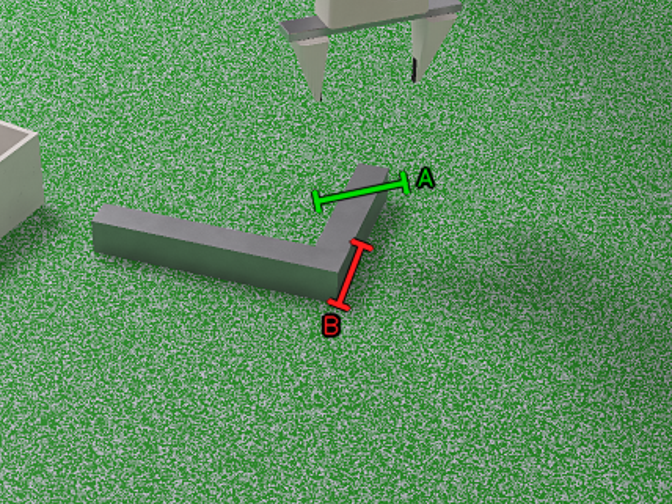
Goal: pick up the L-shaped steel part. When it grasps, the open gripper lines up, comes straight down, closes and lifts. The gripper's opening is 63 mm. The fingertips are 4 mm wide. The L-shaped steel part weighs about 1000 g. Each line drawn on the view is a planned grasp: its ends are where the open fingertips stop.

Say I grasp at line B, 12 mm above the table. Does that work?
No
